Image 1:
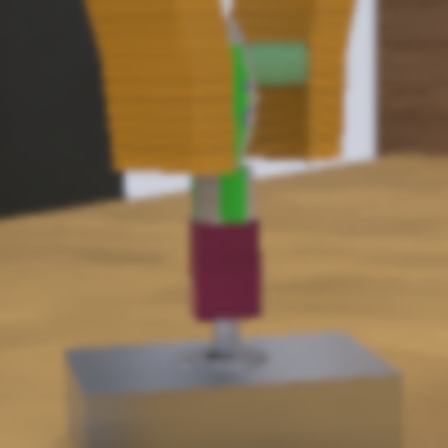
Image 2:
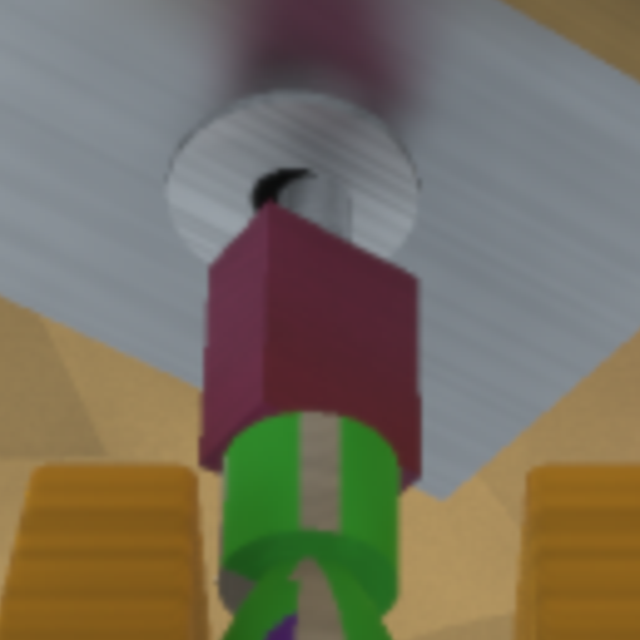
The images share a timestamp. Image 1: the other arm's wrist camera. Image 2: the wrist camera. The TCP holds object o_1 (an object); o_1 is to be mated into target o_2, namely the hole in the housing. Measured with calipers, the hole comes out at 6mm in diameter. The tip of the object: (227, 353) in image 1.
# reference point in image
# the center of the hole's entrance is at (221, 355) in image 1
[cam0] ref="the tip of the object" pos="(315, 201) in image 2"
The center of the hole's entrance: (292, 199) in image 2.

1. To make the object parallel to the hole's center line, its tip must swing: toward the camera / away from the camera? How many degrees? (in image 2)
0 degrees

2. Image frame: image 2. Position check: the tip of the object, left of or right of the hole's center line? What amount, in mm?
Right, 2 mm
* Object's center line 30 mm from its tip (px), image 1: (222, 191)
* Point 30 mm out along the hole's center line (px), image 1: (216, 193)
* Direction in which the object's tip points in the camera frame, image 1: [0.02, 0.95, 0.31]
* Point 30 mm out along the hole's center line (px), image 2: (284, 529)
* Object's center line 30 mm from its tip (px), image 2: (309, 531)
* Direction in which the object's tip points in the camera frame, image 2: [0.00, -0.79, 0.61]
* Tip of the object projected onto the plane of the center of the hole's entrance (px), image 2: (315, 199)
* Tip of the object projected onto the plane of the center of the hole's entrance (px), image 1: (227, 354)
